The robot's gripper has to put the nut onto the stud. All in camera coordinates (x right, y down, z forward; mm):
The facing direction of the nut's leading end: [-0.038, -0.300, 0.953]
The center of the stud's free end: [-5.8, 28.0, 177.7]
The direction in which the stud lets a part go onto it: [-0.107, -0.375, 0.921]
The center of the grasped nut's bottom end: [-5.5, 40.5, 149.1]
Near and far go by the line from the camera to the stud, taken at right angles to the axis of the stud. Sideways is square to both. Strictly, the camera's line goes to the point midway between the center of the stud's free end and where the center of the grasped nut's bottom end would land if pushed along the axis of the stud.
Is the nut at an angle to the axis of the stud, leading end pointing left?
no
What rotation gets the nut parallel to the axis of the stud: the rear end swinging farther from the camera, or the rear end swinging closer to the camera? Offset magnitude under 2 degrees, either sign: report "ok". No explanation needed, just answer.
farther
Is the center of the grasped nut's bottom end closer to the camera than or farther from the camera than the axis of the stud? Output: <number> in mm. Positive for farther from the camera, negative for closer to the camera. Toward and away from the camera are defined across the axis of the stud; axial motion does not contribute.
0
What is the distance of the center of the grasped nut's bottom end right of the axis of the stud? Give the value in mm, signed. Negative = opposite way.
-3
